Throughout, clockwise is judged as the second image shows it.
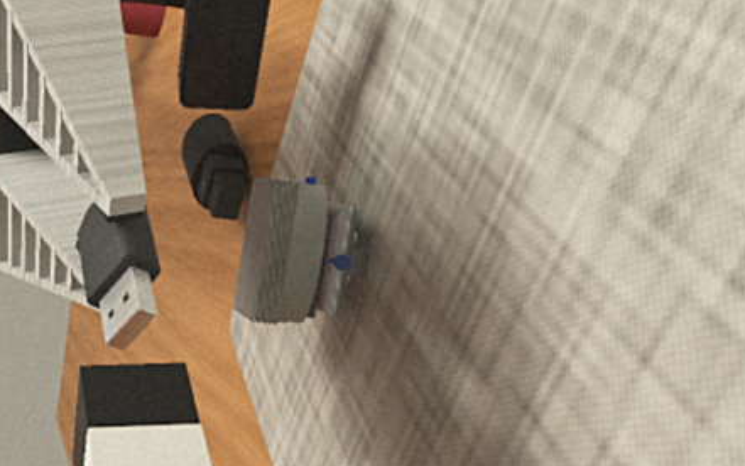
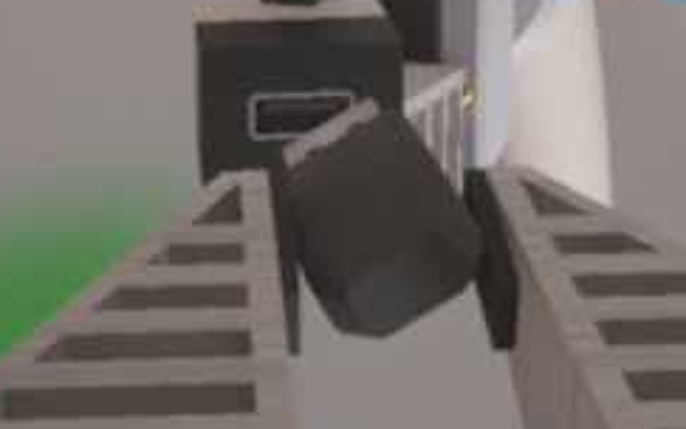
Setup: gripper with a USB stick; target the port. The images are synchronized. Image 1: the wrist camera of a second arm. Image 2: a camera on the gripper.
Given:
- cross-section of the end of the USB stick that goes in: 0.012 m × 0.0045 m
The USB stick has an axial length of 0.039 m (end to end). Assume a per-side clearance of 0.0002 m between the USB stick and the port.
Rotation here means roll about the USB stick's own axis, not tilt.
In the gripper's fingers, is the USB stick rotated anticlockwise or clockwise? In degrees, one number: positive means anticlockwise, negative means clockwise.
29

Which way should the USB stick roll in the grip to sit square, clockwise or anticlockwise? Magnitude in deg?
clockwise, 29 degrees
